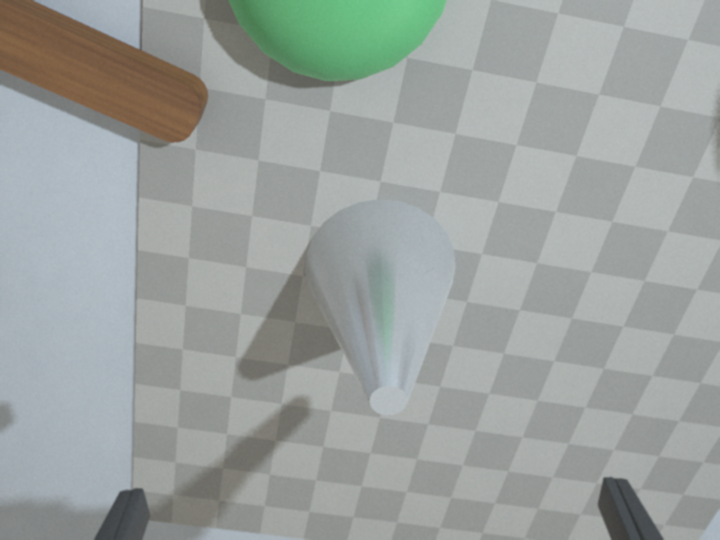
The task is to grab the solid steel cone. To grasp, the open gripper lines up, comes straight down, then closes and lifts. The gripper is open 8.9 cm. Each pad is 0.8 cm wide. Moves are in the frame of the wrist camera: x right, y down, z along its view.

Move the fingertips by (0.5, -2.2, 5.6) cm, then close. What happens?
It's held firmly, and lifts cleanly.

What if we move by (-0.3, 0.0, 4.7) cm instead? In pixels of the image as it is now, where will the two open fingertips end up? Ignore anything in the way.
(194, 438) and (525, 430)
